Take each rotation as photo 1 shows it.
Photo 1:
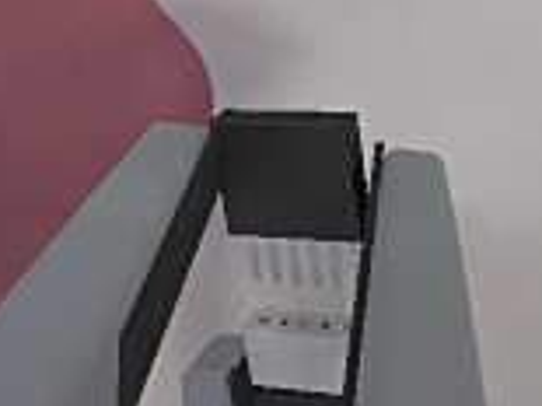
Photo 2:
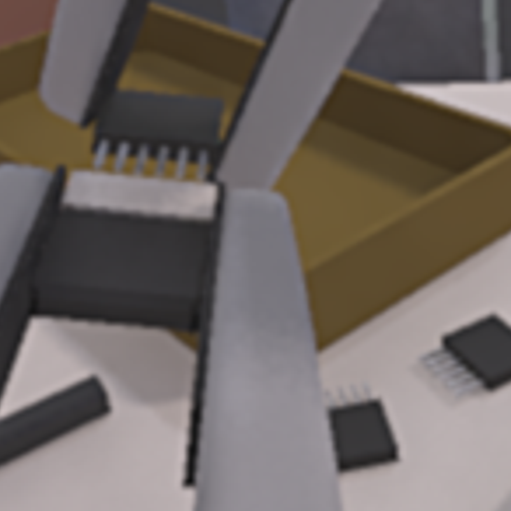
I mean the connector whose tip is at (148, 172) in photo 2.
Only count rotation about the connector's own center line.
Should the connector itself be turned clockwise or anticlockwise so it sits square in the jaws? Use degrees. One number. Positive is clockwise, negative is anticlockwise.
-17

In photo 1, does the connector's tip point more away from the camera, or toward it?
away

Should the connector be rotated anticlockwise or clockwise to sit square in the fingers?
anticlockwise
